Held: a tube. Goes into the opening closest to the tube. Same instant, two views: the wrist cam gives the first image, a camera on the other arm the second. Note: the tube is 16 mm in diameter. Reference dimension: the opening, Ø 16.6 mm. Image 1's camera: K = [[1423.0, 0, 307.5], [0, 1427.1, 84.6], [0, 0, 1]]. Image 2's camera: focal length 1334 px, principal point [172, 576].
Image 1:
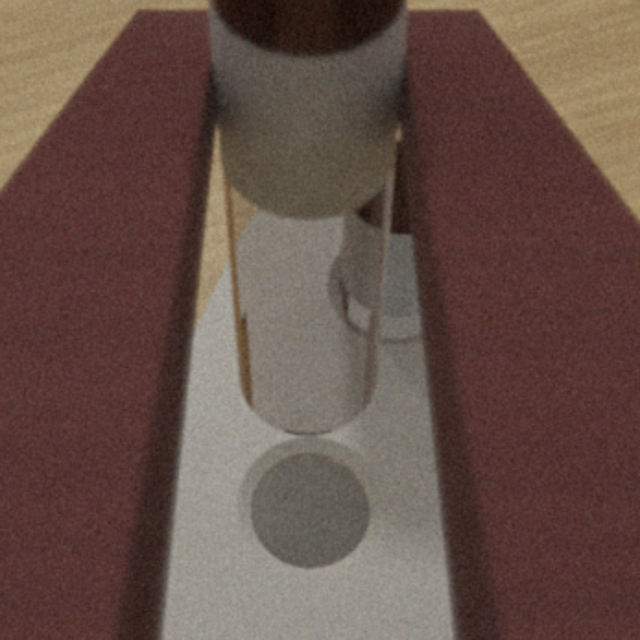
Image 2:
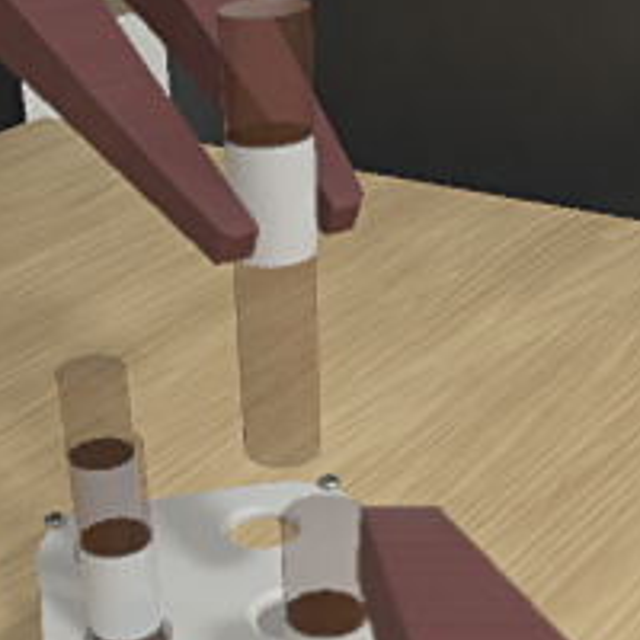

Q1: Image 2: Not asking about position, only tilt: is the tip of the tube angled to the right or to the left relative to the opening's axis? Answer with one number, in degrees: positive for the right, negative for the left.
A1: 0
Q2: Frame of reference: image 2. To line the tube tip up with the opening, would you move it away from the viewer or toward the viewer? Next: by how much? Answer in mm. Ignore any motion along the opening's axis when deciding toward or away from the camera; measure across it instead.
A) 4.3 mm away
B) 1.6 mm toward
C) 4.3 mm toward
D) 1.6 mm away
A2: B
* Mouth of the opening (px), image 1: [310, 504]
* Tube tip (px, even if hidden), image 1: [308, 375]
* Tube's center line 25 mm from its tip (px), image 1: [308, 257]
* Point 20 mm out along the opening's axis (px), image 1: [310, 440]
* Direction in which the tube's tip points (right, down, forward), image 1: [0.00, 0.63, 0.77]
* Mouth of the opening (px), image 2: [291, 612]
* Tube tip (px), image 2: [282, 451]
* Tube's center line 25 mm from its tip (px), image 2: [278, 340]
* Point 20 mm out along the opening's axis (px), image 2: [288, 538]
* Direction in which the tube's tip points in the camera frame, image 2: [0.08, 0.82, 0.56]
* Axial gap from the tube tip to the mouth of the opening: 40.7 mm
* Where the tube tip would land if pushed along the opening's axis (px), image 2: [289, 608]
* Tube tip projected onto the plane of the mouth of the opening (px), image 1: [308, 516]
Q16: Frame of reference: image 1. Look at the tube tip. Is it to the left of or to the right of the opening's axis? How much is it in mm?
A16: 0.4 mm left
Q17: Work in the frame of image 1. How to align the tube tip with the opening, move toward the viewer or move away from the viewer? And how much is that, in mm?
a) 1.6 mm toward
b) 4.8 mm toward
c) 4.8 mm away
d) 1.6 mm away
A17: d
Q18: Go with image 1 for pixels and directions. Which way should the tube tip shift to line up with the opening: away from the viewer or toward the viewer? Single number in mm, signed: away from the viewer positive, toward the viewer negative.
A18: 1.6
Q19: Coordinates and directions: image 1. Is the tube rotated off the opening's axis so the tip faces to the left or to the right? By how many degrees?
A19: 0 deg
